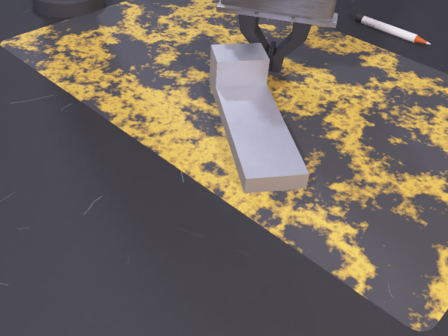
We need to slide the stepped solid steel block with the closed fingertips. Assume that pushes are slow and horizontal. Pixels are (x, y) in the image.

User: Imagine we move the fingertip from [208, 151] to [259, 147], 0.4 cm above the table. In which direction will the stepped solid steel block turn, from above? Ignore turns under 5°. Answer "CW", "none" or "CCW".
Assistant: CCW
